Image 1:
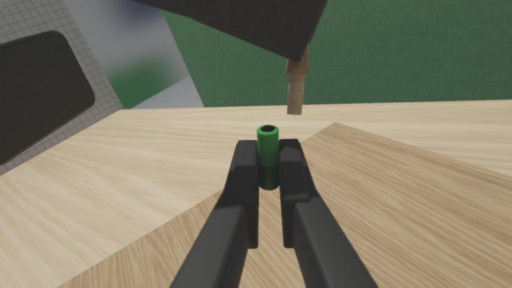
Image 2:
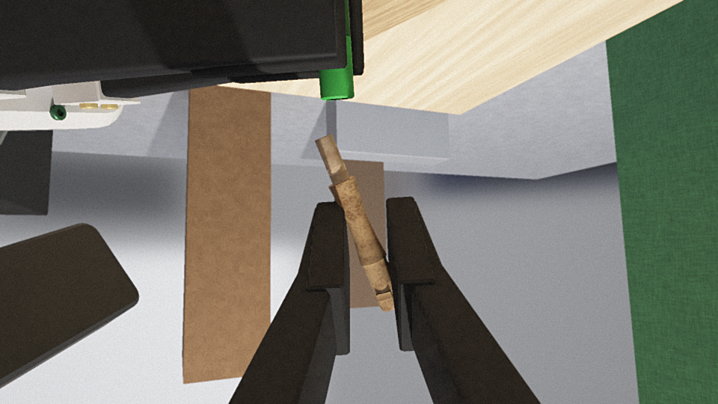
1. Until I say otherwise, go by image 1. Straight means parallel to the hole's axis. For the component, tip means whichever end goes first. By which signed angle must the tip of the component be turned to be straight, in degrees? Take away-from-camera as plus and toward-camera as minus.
+17.9°
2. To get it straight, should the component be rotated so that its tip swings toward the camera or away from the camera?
Away from the camera
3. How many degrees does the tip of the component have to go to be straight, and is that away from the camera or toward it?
17.9°, away from the camera
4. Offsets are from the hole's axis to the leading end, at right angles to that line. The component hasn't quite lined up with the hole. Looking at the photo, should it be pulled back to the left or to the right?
It should be pulled back to the left.
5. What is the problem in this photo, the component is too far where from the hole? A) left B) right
B
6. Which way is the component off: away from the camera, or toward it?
toward
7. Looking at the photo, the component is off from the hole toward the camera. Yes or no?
Yes
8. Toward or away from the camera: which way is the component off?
Toward the camera
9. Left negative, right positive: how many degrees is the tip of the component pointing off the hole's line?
-3.8°
